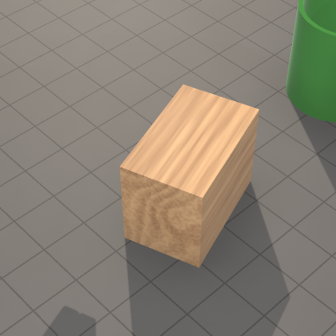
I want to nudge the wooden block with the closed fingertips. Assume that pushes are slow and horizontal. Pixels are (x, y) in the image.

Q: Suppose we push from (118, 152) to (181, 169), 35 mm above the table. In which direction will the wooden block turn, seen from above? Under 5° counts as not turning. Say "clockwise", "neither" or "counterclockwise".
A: neither
